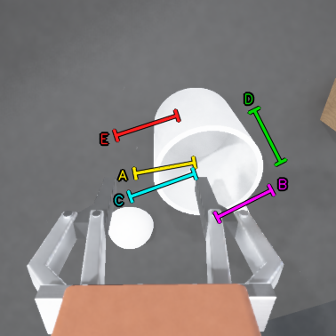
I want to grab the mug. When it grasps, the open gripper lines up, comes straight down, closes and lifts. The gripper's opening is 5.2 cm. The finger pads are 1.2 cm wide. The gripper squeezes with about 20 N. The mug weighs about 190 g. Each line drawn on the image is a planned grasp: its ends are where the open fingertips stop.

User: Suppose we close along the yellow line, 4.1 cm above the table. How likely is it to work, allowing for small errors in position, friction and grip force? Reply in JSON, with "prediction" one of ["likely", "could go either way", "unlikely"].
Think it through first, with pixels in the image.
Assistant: Open fingertips: [135, 173] and [194, 162]
Way in: clear.
The fingers overlap it by 3.8 cm from their tips.
Width at the pads: 1.0 cm
Once gripped, the pads press on it about 10° from head-on.
Weight: about 190 g
Center of mass: [201, 147], 3.6 cm horizontally from the middle of where it's gripped
The pads can hold that.
Answer: {"prediction": "likely"}
